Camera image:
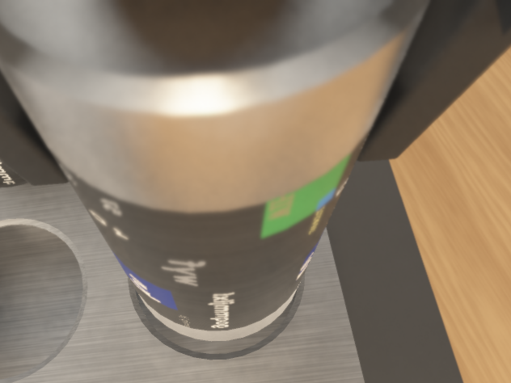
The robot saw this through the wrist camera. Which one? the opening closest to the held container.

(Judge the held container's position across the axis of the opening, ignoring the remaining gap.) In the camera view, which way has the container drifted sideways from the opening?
To the right
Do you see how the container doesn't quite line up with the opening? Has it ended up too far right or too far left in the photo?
It's ended up too far right.
